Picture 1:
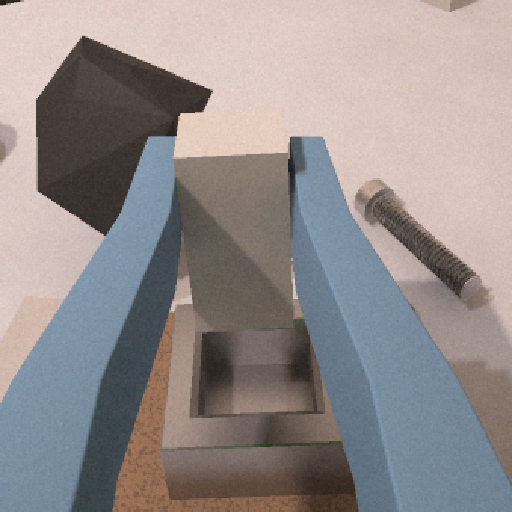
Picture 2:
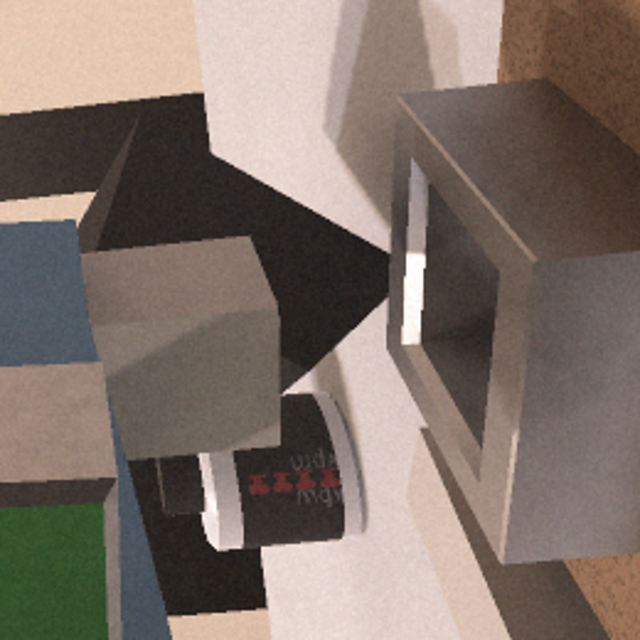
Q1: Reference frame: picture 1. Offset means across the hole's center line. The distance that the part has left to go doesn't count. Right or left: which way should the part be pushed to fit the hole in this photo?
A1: It should be pushed to the right.
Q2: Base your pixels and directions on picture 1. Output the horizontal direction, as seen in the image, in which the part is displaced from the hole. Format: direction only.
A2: left
